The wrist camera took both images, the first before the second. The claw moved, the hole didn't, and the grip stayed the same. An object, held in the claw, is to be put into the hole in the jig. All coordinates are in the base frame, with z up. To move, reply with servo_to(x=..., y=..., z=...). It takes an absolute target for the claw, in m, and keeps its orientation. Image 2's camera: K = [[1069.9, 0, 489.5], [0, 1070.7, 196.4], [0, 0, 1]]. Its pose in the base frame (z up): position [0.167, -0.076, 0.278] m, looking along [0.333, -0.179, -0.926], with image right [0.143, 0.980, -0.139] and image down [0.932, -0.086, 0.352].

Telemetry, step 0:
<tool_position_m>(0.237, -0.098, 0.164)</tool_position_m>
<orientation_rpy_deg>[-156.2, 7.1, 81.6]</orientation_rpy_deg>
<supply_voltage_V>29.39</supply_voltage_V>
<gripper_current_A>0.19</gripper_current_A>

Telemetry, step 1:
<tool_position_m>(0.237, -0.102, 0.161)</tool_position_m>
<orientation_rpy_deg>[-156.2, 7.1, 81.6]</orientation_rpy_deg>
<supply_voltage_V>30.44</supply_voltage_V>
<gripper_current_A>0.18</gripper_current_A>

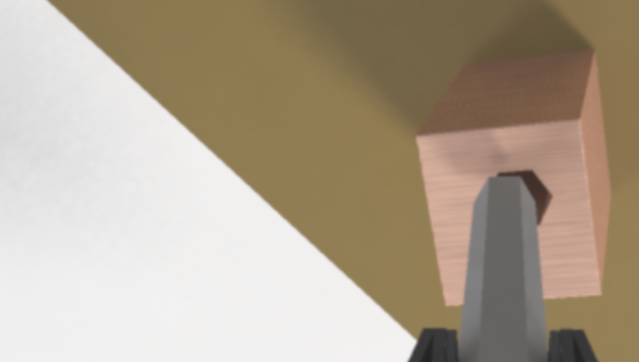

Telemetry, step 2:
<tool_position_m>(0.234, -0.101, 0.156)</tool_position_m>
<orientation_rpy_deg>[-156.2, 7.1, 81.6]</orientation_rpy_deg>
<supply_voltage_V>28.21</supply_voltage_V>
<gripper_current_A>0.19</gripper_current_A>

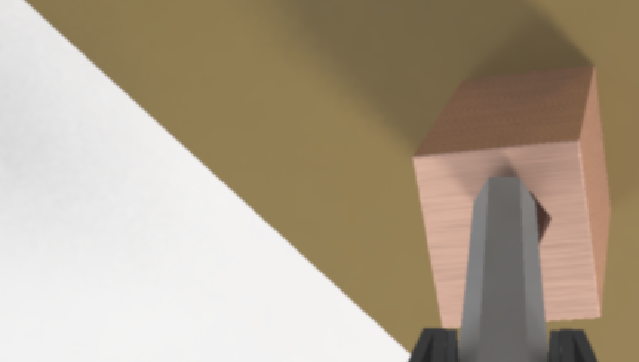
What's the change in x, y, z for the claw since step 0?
(-0.003, -0.003, -0.008)
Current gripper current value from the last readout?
0.19 A
